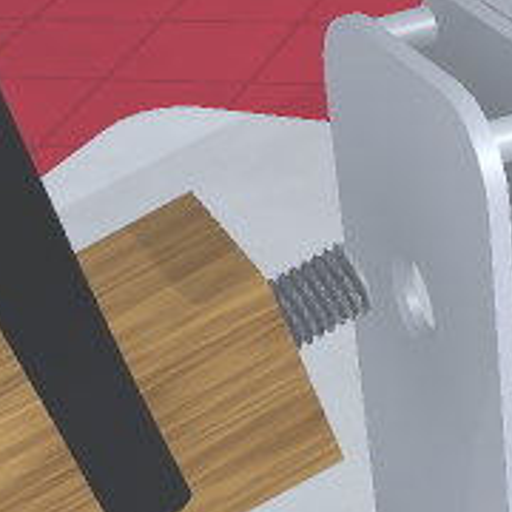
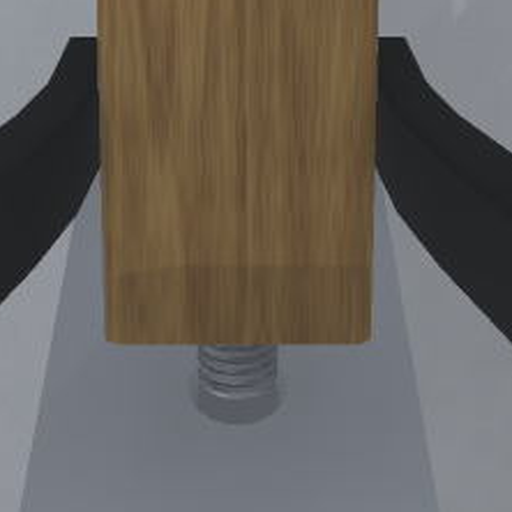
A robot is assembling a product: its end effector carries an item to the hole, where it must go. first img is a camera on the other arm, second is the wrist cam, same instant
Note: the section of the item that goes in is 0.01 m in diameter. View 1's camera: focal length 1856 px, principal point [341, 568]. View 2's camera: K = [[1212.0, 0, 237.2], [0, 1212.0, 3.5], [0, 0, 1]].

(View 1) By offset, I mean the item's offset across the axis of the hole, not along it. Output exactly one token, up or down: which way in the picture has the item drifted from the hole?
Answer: up

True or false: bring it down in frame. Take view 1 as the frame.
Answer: True

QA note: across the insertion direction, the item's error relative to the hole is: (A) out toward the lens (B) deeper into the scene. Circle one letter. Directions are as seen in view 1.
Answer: A

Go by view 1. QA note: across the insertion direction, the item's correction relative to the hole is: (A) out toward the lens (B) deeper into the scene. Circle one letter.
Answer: B

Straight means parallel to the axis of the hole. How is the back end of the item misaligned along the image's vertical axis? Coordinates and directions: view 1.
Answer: Tilted down

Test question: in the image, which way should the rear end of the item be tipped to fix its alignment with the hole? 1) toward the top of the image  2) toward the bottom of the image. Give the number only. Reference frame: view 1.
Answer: 1

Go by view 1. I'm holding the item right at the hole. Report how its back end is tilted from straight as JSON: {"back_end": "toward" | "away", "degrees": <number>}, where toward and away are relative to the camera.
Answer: {"back_end": "away", "degrees": 7}

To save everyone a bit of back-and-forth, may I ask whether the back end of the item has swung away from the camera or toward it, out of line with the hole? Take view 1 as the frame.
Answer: Away
